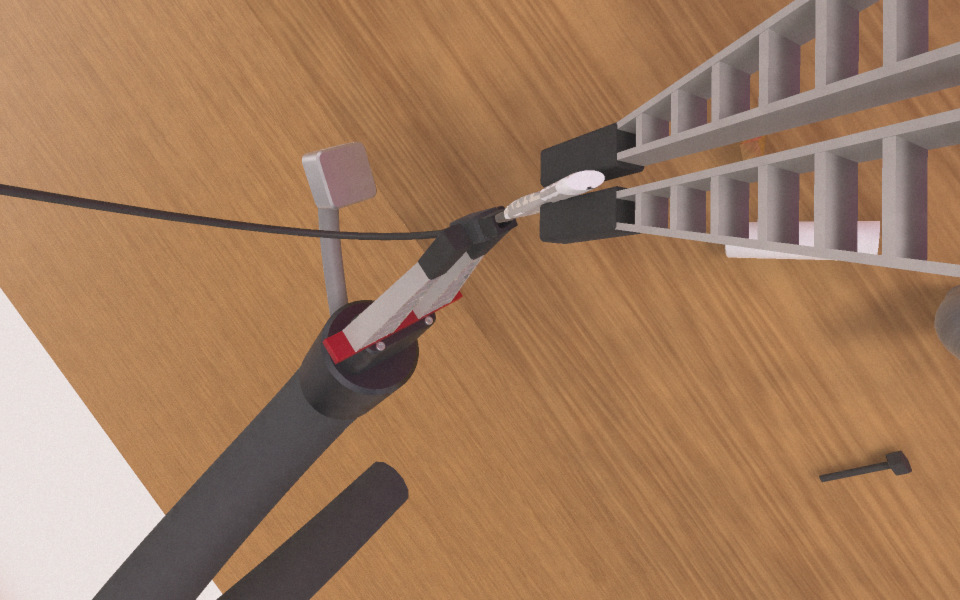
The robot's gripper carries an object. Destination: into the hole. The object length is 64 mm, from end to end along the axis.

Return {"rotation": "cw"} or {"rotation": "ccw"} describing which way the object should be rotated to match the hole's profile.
{"rotation": "ccw"}
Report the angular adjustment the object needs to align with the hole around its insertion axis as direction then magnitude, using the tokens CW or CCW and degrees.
CCW 14
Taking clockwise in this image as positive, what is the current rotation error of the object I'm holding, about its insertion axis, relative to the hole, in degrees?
+14°
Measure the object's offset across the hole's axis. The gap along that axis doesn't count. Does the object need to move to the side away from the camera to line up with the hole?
Yes
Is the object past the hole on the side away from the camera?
No
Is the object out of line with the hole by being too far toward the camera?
Yes
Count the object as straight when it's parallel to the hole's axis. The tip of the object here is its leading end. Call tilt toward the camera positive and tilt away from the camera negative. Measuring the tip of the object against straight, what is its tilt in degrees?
-18°
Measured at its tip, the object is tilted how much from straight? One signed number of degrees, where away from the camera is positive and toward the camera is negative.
+18°
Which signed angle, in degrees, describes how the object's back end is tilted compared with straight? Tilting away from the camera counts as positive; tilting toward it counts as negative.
-18°
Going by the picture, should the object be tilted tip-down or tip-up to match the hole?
tip-up
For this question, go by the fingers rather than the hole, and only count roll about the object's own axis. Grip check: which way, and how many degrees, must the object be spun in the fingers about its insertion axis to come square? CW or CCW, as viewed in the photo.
CW 12°
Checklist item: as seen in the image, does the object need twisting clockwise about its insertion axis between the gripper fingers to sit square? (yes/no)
Yes
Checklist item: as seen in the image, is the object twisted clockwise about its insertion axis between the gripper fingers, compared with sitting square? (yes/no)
No
